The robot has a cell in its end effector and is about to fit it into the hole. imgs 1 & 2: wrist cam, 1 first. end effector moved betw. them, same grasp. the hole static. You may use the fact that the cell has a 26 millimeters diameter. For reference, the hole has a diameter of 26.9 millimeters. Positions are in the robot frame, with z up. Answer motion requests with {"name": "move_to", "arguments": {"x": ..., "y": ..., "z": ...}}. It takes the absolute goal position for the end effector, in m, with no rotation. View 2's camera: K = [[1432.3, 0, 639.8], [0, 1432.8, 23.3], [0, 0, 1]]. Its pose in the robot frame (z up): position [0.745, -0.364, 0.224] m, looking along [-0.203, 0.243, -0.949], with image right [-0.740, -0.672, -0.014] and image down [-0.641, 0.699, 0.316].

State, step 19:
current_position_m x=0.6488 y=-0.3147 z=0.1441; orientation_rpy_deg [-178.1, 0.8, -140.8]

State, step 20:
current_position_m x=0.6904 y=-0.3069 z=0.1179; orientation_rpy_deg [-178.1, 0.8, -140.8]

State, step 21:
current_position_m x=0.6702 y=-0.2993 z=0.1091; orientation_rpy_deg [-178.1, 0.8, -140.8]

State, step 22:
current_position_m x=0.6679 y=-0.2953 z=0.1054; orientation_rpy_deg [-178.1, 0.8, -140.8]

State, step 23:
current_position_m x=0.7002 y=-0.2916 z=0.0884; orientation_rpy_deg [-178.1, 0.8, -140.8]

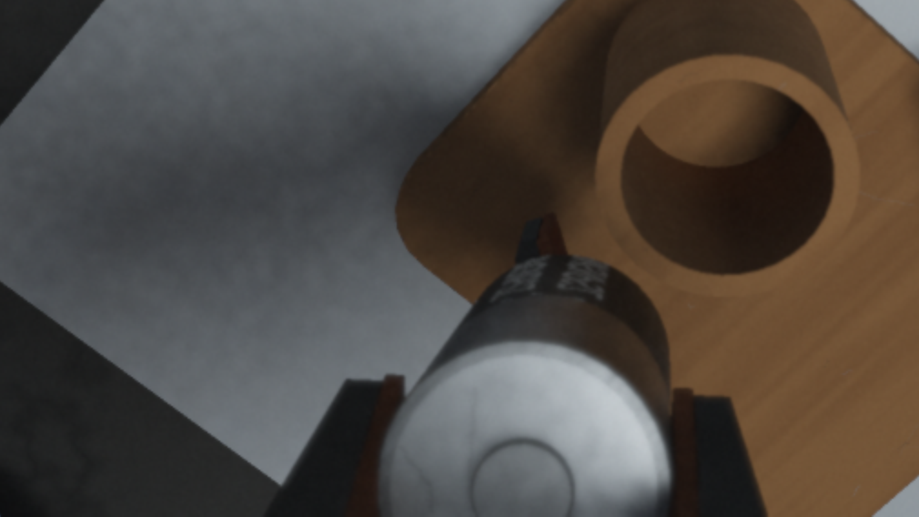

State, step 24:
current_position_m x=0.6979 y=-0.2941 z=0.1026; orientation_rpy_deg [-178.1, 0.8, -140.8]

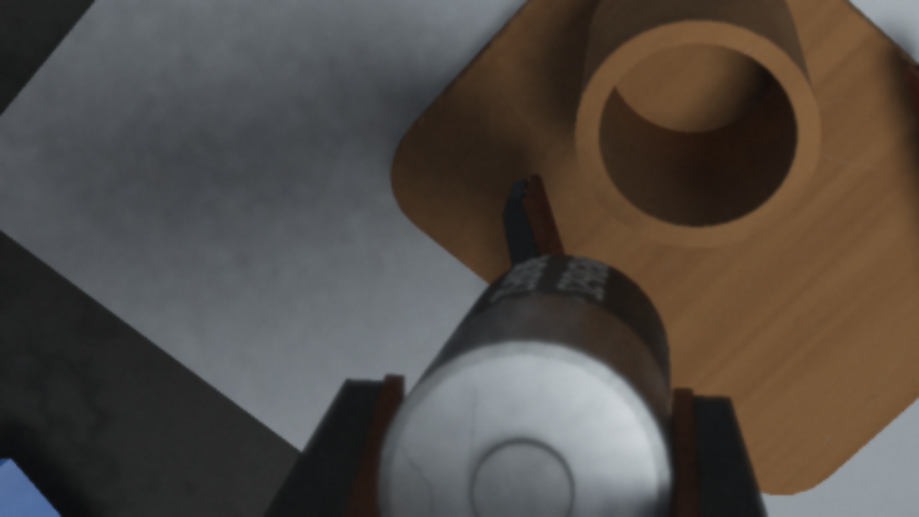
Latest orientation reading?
[-178.1, 0.8, -140.8]
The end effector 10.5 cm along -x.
{"name": "move_to", "arguments": {"x": 0.5929, "y": -0.2941, "z": 0.1026}}
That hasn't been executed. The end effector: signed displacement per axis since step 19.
x=0.0491 y=0.0206 z=-0.0415
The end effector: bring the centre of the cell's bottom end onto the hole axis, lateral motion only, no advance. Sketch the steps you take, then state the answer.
Now at x=0.6979 y=-0.2941 z=0.1026
Move by x=0.0002 y=-0.0252 z=0.0000
x: 0.6979 + 0.0002 = 0.6981
y: -0.2941 - 0.0252 = -0.3193
z: 0.1026 + 0.0000 = 0.1026
Final answer: {"name": "move_to", "arguments": {"x": 0.6981, "y": -0.3193, "z": 0.1026}}
